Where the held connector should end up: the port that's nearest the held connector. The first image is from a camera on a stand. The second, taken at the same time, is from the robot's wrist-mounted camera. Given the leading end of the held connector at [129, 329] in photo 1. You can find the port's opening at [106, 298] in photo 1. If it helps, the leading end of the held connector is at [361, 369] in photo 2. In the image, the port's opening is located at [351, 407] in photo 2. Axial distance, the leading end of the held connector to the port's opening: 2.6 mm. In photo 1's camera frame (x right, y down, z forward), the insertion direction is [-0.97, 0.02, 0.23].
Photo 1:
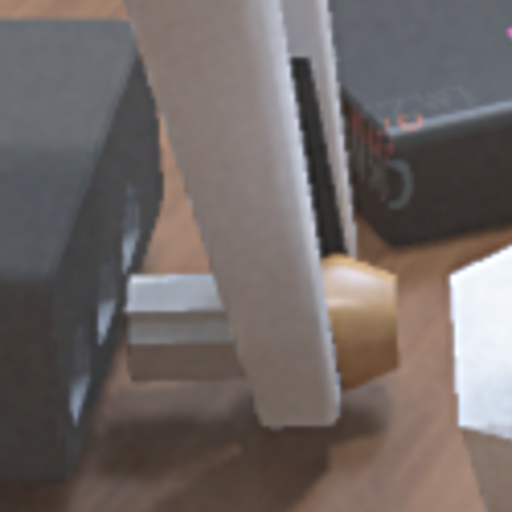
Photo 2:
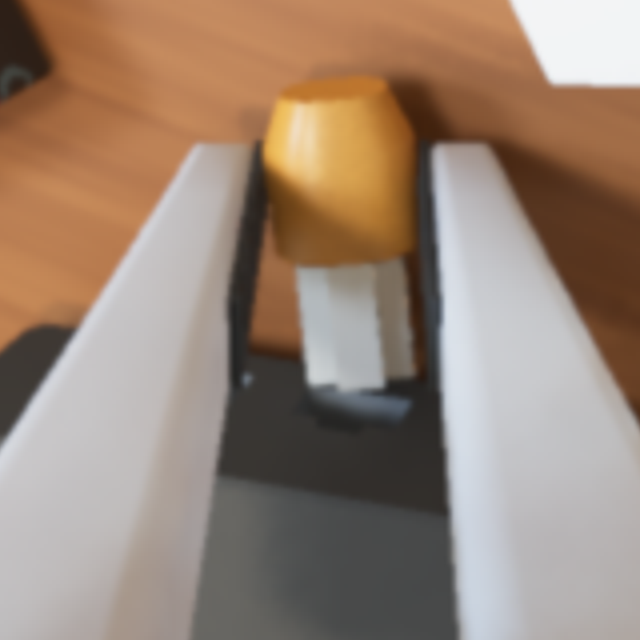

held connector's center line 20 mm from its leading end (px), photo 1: [291, 324]
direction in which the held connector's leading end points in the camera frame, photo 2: [0.09, 0.96, 0.26]
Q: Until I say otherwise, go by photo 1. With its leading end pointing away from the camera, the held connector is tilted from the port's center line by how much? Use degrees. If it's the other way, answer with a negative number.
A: -6
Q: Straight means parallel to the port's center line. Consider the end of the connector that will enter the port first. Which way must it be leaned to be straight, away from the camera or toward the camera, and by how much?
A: Away from the camera, 6°
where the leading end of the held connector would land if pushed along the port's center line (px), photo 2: [361, 390]
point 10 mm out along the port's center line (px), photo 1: [186, 300]
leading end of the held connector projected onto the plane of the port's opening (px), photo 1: [109, 328]
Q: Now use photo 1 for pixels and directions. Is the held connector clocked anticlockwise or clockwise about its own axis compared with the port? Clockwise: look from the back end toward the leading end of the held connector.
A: anticlockwise
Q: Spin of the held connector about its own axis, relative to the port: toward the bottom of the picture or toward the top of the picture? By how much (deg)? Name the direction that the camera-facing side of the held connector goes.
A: 17° down
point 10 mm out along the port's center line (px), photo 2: [352, 324]
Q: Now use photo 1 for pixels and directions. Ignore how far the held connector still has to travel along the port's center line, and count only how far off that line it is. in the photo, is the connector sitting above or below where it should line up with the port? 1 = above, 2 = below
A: 2
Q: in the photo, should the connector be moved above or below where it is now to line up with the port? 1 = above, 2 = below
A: 1
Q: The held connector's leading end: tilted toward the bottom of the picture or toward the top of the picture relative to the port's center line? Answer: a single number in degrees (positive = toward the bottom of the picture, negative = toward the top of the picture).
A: 3
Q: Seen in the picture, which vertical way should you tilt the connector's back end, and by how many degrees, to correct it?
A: Down, 3°
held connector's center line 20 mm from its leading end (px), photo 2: [344, 202]
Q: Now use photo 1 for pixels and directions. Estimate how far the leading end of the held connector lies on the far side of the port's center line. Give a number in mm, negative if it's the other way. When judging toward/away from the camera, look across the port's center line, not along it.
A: 2
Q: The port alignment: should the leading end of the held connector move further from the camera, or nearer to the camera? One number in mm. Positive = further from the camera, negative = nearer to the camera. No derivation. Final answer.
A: -2
